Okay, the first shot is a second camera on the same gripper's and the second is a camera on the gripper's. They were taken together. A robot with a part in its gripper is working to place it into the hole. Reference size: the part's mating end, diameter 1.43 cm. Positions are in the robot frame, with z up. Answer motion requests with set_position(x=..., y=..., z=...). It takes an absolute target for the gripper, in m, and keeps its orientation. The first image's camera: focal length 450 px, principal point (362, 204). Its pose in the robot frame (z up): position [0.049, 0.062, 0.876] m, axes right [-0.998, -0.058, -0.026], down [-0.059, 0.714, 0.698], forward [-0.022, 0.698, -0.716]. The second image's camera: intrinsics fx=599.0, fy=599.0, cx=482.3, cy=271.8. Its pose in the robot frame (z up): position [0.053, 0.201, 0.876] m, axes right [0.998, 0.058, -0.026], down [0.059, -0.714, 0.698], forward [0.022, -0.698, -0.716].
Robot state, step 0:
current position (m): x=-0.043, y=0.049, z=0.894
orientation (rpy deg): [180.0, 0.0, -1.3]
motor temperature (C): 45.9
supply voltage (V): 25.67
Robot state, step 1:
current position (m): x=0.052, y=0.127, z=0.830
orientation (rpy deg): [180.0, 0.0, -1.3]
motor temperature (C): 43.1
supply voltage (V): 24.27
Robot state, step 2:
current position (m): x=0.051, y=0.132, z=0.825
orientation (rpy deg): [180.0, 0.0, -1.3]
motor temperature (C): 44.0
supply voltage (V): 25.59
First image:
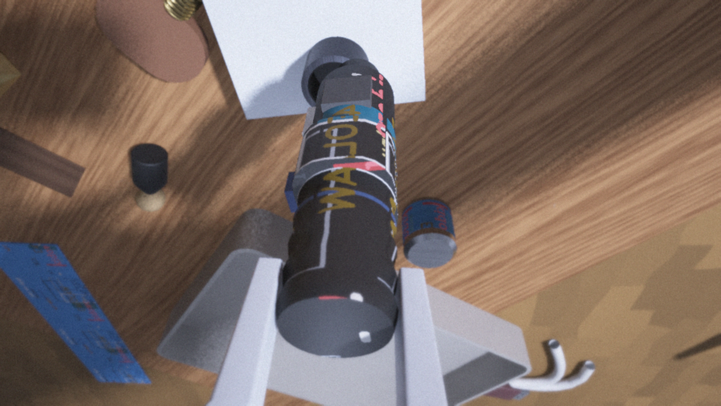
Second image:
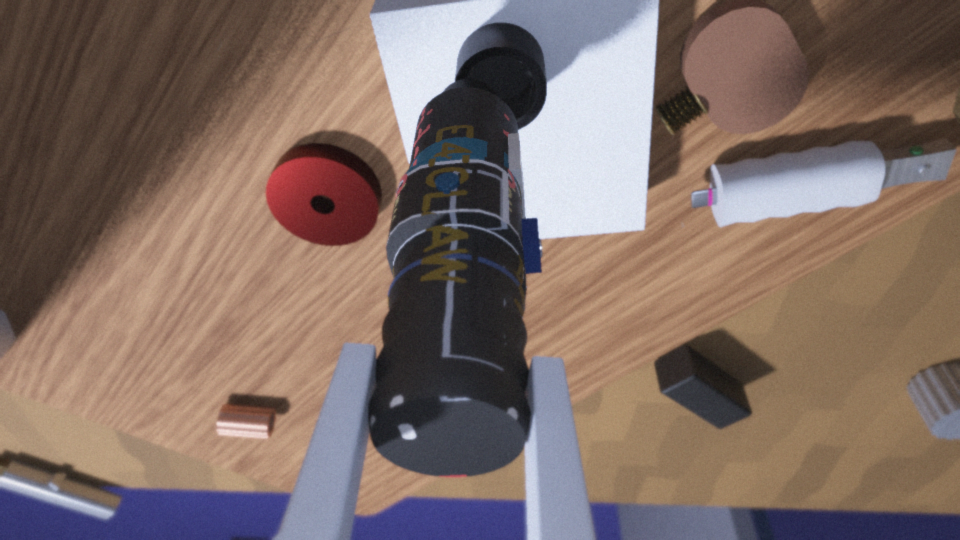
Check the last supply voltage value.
25.59 V
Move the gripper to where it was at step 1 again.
set_position(x=0.052, y=0.127, z=0.830)
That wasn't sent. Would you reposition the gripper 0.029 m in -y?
set_position(x=0.051, y=0.103, z=0.825)
